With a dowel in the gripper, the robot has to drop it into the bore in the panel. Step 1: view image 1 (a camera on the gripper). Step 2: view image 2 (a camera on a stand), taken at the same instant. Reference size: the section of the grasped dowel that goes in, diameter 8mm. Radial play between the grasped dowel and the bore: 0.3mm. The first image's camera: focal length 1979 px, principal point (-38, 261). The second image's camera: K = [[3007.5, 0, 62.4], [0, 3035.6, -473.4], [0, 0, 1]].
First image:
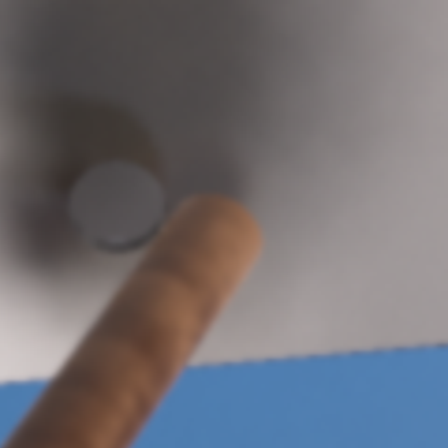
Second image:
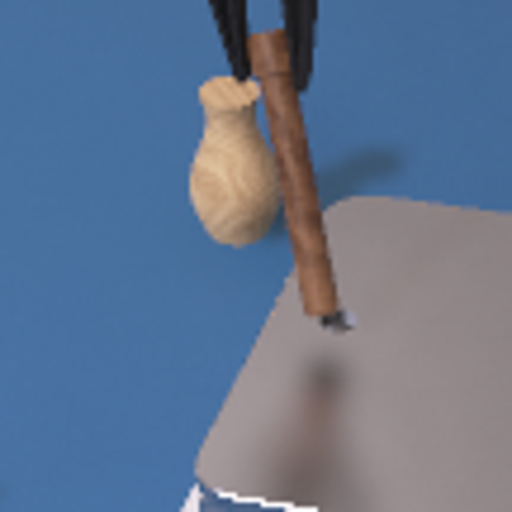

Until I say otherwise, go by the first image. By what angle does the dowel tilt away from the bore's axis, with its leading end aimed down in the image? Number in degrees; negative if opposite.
-20
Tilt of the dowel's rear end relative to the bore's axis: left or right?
Left
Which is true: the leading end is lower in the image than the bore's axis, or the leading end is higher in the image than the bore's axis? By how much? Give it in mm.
Higher, 0.5 mm
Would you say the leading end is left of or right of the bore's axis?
Right
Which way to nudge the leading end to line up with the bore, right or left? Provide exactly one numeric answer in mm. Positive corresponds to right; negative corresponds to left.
-9.2
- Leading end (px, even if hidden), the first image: (222, 227)
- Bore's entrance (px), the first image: (117, 207)
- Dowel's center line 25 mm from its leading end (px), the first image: (98, 401)
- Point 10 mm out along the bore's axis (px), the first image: (114, 237)
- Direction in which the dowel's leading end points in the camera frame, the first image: [0.47, -0.55, 0.69]
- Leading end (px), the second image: (322, 314)
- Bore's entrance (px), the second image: (339, 320)
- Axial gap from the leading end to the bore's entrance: 7.7 mm
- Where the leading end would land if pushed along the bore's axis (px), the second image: (324, 344)
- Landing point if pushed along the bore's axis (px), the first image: (220, 204)
